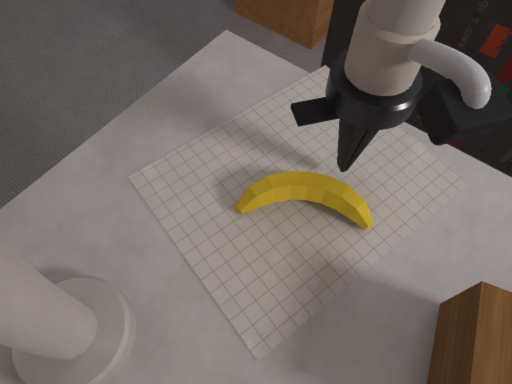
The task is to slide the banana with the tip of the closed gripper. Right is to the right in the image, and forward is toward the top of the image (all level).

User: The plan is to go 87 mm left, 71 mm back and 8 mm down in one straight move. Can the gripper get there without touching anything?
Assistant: No.
